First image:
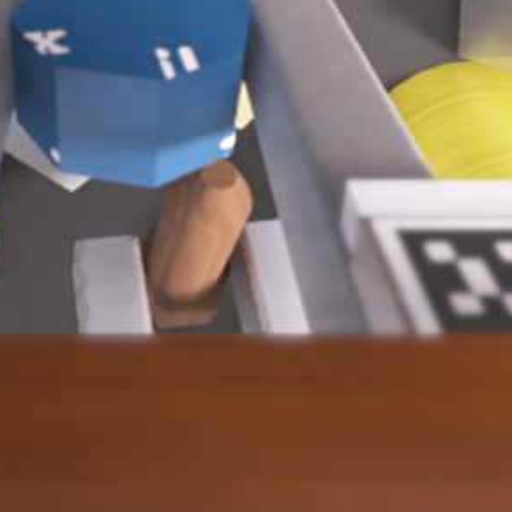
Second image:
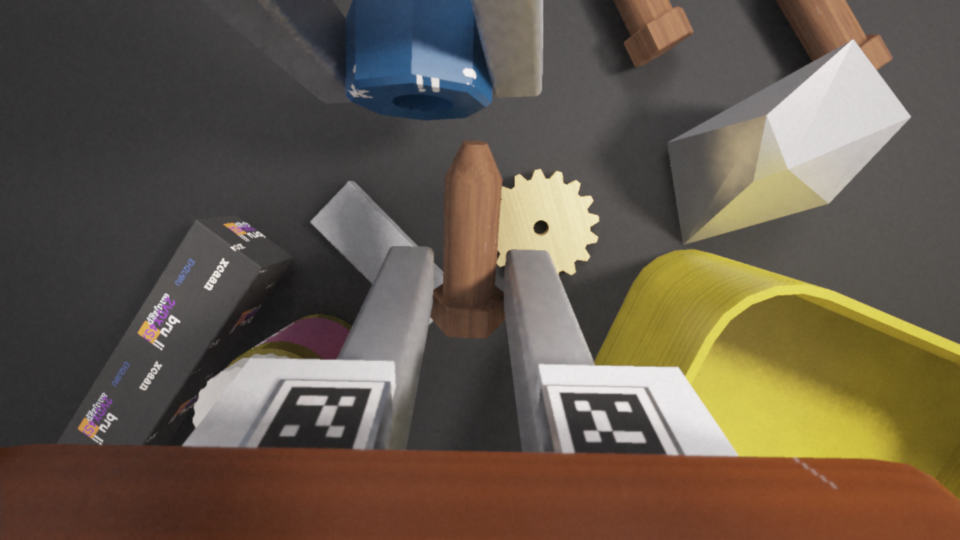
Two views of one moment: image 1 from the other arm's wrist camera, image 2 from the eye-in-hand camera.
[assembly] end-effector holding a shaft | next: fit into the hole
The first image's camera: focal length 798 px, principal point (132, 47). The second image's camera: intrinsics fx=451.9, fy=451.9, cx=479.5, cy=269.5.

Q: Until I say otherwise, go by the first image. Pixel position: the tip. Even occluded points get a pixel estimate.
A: (219, 173)

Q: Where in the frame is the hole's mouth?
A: (138, 119)

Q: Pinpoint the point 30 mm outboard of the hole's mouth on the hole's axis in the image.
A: (134, 239)

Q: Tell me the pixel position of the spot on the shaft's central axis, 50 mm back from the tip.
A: (181, 272)

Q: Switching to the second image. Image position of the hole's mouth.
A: (422, 103)

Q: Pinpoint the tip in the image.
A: (474, 142)

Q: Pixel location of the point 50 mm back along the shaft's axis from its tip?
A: (468, 302)

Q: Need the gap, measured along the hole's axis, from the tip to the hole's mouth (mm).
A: 10.9 mm

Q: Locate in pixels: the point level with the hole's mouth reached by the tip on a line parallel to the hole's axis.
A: (476, 101)

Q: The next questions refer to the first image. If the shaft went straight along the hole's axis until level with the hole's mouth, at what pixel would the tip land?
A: (224, 127)

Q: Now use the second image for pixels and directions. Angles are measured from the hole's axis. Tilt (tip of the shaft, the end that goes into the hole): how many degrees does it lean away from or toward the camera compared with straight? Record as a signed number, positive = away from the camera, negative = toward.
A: -21°

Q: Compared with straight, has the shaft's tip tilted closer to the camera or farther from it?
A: Closer to the camera.

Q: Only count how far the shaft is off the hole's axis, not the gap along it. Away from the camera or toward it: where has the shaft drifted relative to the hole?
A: Toward it

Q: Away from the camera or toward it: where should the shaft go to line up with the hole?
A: Away from it

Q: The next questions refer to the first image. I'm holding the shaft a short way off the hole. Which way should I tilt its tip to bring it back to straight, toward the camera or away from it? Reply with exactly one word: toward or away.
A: away

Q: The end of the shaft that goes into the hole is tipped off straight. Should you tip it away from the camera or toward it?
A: away

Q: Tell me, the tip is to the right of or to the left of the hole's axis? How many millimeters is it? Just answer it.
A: right, 15.2 mm
